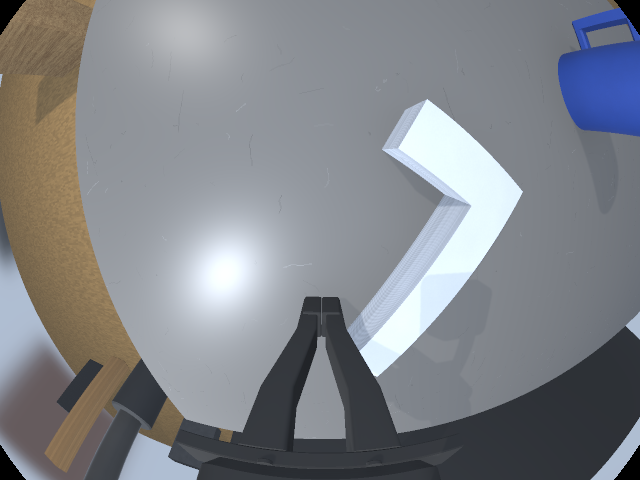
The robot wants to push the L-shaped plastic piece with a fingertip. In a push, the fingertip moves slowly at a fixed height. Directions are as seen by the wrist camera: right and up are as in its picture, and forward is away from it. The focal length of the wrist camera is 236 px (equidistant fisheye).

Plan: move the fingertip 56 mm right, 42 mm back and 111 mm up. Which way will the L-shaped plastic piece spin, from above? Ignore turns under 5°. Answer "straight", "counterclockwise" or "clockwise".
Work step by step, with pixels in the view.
The push goes from [321, 309] to [427, 113].
In the view, it goes mostly up.
The center of mass is at [431, 250]. Projected to the push's height, it's at [426, 245].
The push's line passes left of the center of mass.
Pushing up, left of the center of mass, turns it clockwise.
Answer: clockwise
